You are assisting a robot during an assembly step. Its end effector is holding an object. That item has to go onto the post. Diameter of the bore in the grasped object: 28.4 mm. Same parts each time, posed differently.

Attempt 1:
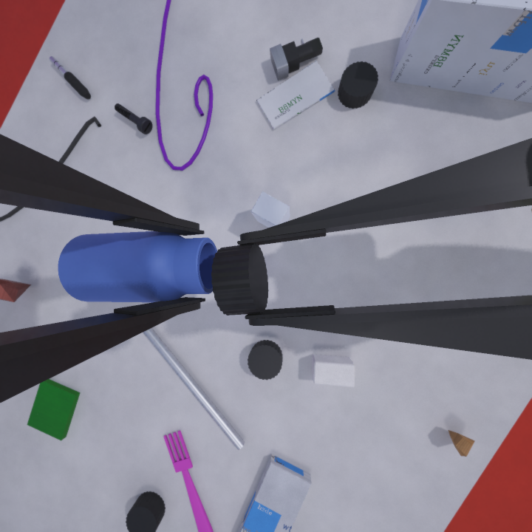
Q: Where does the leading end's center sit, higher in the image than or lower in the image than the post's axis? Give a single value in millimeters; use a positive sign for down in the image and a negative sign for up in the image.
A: 7
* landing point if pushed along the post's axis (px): (210, 281)
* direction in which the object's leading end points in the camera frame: [-0.96, 0.11, 0.25]
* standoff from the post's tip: 8 mm

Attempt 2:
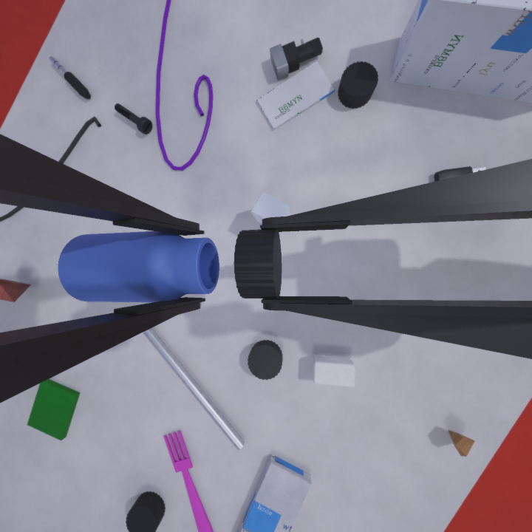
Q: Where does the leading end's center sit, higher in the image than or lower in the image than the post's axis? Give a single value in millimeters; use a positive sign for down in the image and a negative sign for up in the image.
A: 0
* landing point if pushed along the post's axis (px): (211, 264)
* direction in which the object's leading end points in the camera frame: [-0.98, 0.02, 0.18]
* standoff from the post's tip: 17 mm

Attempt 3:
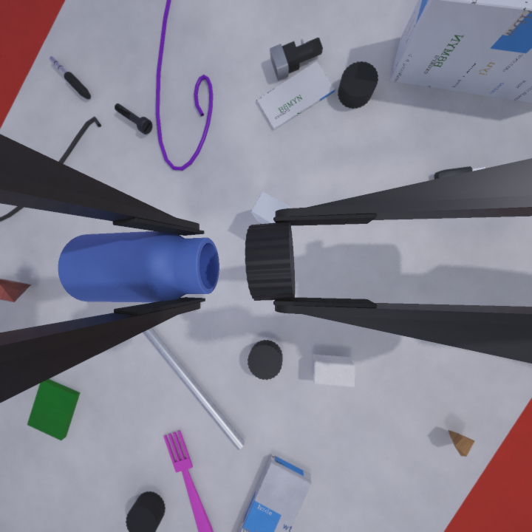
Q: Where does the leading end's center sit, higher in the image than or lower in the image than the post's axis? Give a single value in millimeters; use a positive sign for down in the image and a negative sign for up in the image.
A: -1
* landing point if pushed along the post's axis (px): (201, 263)
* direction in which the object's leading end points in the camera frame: [-0.98, 0.06, 0.17]
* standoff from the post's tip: 24 mm

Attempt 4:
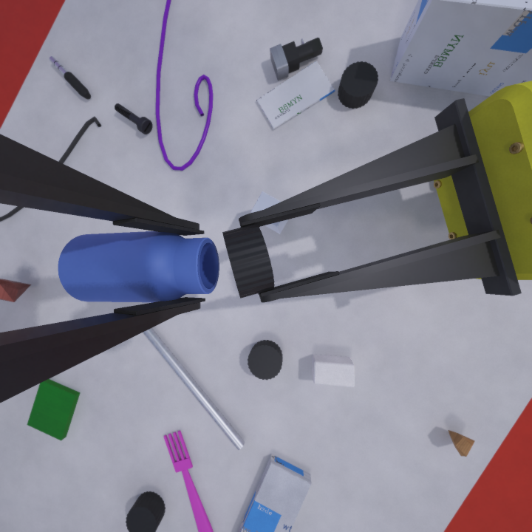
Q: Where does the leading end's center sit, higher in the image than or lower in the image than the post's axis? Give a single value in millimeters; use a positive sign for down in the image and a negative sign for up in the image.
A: 0
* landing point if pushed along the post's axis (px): (209, 265)
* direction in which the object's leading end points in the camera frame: [-0.96, 0.26, -0.11]
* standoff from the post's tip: 11 mm

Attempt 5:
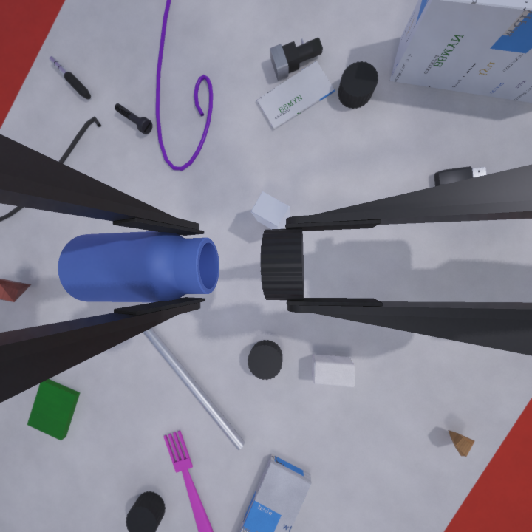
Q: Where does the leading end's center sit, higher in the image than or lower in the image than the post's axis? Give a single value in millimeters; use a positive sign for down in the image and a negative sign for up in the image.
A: 0
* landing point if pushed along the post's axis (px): (209, 265)
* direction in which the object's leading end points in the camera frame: [-0.98, 0.02, 0.18]
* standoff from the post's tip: 28 mm

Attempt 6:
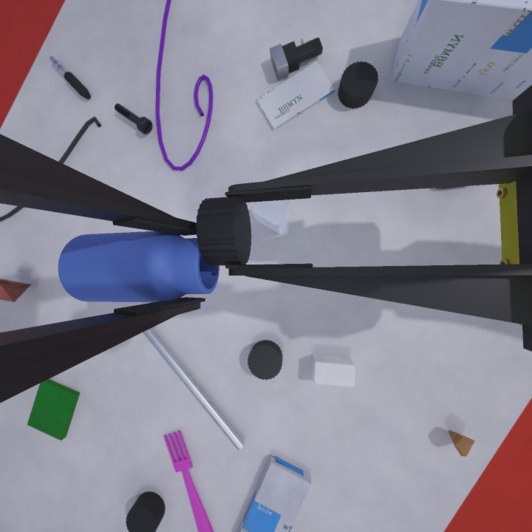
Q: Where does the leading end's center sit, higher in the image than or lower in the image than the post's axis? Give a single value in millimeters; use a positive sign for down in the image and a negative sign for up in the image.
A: -16
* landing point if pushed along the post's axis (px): (209, 232)
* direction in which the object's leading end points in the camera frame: [-0.98, 0.02, 0.18]
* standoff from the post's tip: 1 mm

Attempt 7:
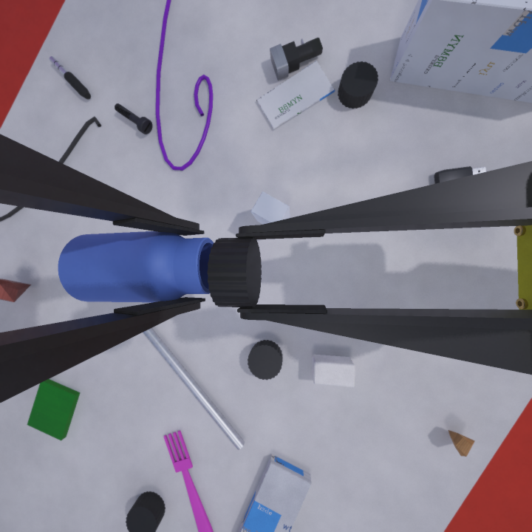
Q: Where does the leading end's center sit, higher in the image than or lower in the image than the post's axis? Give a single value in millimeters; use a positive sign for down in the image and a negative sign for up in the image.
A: 3
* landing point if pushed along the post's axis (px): (208, 272)
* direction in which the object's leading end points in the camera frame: [-0.98, 0.00, 0.18]
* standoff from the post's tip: 6 mm

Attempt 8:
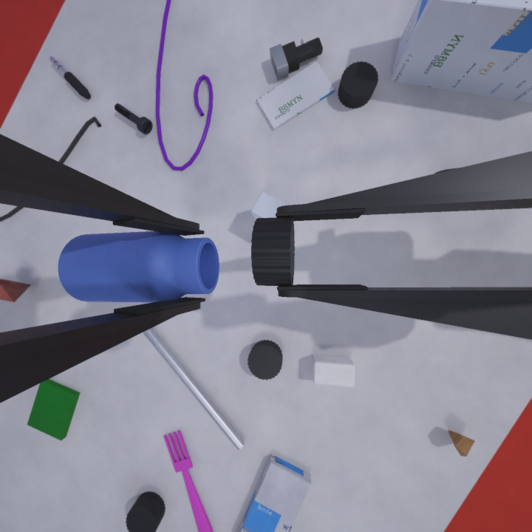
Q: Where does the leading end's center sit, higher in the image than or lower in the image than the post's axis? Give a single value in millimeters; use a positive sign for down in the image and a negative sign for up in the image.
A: -6
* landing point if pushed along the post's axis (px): (212, 253)
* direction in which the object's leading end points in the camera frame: [-0.98, -0.01, 0.18]
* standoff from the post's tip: 23 mm
